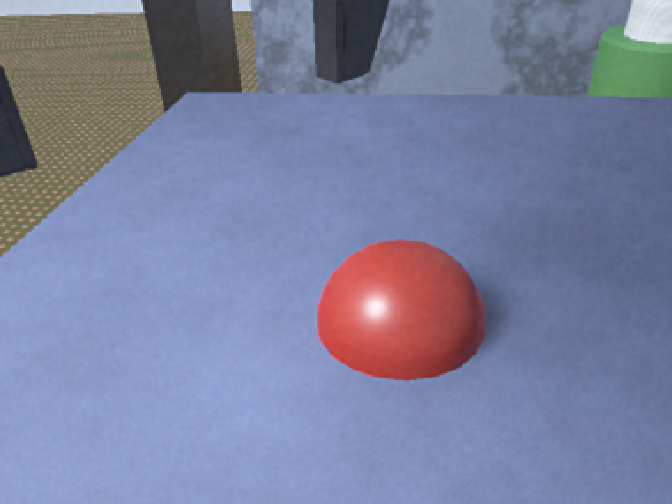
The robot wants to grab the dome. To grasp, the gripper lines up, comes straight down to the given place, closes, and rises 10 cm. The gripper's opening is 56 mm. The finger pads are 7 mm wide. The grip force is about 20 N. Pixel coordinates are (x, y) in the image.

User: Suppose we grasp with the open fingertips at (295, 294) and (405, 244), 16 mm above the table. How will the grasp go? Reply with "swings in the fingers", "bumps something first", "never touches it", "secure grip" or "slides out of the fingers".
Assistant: slides out of the fingers
